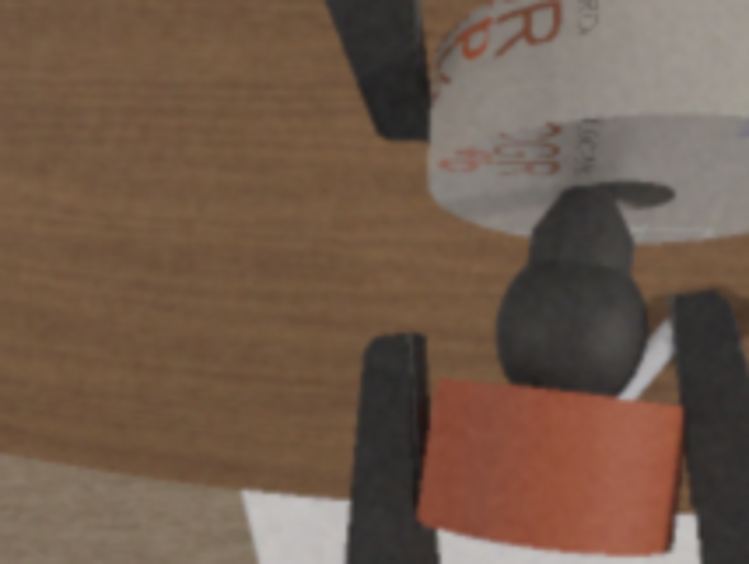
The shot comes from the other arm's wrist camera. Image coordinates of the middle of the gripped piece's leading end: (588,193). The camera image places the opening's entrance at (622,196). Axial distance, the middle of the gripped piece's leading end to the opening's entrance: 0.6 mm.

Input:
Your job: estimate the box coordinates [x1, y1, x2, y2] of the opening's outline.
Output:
[568, 180, 675, 210]

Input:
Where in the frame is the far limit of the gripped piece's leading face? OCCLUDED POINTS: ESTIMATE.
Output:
(589,199)

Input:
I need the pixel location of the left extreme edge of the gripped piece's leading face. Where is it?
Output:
(563,190)

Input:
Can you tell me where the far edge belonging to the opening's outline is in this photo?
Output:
(621,211)

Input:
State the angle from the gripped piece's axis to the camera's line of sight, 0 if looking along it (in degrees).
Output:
76 deg

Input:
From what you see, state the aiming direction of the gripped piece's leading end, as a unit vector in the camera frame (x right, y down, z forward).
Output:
[0.13, -0.94, 0.32]

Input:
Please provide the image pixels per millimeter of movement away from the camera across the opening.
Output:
2.3

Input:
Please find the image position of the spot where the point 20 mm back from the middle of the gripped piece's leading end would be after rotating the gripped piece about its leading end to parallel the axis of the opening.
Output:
(590,359)

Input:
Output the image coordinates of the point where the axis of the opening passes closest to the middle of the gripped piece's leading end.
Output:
(622,201)

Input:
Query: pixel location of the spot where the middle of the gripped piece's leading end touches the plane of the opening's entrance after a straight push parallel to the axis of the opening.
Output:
(588,188)

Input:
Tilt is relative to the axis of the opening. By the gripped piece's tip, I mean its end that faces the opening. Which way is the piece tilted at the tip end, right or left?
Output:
Right

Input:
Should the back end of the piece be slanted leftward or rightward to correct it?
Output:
It should be slanted rightward.

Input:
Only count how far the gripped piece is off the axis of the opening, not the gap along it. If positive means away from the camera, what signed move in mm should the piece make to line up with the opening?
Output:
+4 mm

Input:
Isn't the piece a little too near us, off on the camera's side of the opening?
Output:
Yes

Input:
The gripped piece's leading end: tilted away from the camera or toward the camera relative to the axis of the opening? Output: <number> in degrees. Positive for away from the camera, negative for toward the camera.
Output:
-2

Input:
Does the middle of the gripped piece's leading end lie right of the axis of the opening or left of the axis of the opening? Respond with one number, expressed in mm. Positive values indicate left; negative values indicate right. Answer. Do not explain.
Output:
4

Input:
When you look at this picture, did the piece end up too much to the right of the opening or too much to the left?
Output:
left
